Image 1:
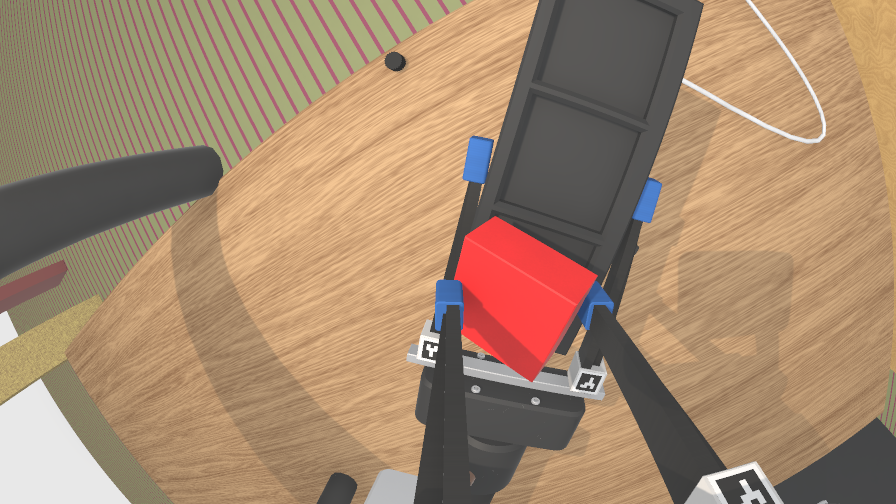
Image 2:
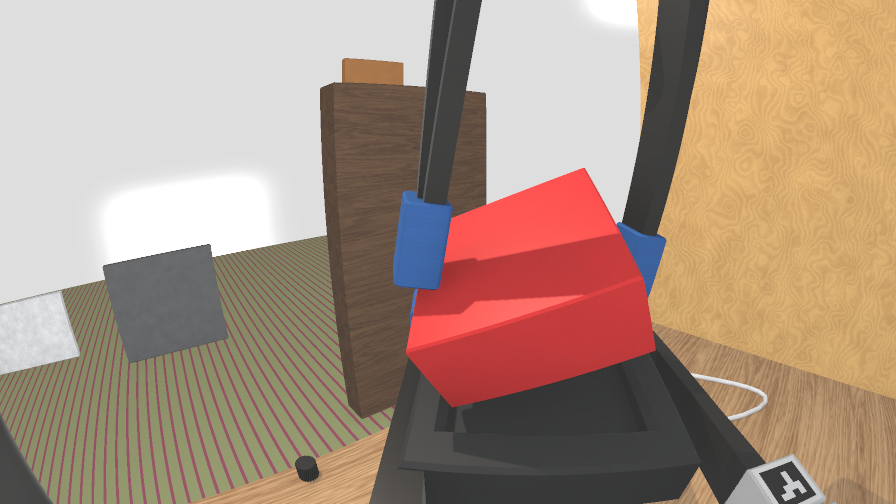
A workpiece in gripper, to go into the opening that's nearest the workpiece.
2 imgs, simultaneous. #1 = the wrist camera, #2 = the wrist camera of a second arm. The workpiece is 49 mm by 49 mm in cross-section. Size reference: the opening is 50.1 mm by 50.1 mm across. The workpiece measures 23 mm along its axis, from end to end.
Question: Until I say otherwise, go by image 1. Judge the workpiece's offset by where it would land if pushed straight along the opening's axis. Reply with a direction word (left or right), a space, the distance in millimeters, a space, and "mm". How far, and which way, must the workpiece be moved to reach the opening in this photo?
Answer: right 0.7 mm
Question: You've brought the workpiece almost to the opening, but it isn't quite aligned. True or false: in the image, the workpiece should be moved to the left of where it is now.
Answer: False
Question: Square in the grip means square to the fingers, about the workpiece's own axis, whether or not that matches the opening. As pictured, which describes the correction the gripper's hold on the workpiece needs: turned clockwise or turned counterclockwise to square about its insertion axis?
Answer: It needs to be turned counterclockwise.
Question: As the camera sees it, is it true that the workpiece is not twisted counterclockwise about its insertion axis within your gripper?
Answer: Yes
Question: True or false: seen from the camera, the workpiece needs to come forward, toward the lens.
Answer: False
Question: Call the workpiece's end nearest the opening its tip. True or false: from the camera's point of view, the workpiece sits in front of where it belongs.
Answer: True
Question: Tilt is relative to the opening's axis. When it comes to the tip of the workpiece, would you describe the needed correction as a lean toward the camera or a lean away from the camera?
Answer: Away
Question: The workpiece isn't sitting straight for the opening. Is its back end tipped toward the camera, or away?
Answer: Away
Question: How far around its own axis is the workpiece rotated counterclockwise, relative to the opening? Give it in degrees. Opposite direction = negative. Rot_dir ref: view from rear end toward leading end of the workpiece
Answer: -1
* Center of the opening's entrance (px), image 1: (529, 278)
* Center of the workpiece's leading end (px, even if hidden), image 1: (527, 287)
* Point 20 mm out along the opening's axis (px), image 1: (529, 299)
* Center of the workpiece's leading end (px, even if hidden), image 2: (540, 310)
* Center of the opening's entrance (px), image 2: (542, 364)
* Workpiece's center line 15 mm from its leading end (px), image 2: (521, 269)
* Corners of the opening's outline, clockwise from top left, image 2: (459, 315), (605, 319), (650, 425), (443, 425)
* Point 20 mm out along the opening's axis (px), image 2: (550, 302)
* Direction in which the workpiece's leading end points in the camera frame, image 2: [0.44, 0.75, 0.49]
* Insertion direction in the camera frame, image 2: [0.00, 0.93, 0.38]
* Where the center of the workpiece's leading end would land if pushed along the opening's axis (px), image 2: (534, 357)
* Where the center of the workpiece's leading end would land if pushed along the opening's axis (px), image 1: (527, 271)
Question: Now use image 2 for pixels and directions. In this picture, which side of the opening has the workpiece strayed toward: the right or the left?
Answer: It has strayed toward the left.
